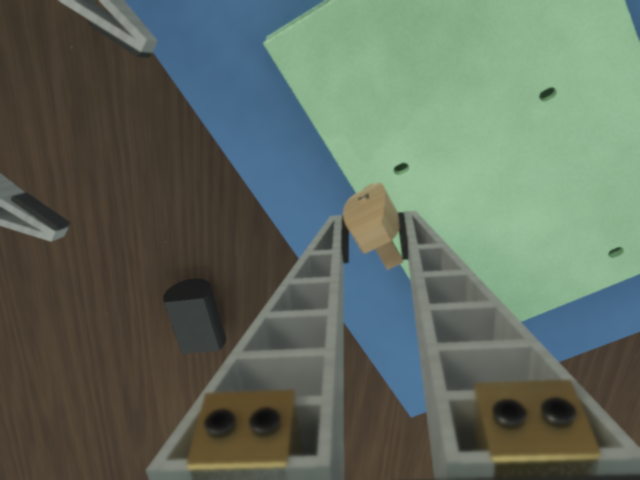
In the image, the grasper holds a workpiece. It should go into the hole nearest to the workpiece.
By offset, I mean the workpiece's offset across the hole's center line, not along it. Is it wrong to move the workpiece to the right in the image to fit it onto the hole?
No
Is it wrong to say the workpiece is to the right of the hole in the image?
Yes
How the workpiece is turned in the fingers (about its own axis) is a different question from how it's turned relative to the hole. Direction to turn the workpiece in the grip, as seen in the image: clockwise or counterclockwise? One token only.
clockwise
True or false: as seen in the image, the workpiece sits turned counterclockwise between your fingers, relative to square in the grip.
True
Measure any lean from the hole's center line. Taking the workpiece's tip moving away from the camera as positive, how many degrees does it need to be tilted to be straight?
-7°
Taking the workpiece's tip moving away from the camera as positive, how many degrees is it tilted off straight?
7°
